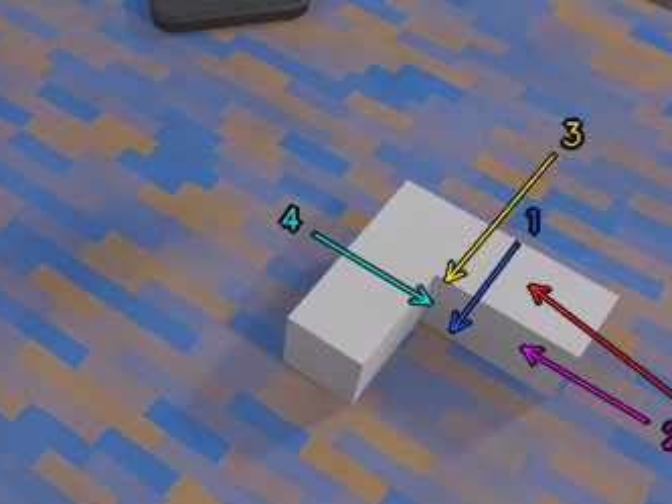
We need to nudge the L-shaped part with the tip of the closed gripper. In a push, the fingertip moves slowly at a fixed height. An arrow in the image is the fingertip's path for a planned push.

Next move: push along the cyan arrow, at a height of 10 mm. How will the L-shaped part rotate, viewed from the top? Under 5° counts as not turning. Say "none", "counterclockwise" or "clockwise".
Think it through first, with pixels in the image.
The push goes from (314, 234) to (429, 302).
In the image, it goes mostly right.
The center of mass is at (435, 298). Projected to the push's height, it's at (433, 303).
The push's line passes through the center of mass.
Pushing right, through the center of mass, slides it with almost no turn.
Answer: none
